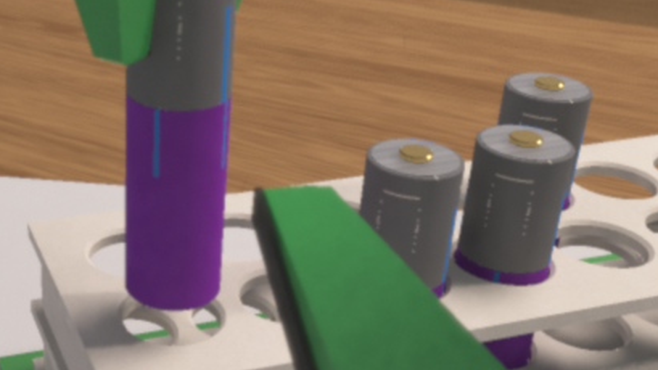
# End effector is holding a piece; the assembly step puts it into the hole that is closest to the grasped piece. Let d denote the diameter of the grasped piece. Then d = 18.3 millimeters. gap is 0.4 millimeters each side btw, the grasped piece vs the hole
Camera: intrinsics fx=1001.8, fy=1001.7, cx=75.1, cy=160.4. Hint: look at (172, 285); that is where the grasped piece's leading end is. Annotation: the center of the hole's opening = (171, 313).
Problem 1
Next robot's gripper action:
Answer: It's lined up and straight, so push it straight in.
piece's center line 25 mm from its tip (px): (175, 168)
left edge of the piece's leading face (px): (124, 283)
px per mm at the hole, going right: 5.2
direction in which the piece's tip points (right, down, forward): [0.01, 0.90, 0.43]
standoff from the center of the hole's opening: 6.5 mm
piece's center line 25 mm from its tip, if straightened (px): (176, 167)
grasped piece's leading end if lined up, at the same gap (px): (172, 285)
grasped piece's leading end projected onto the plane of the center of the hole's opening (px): (171, 314)
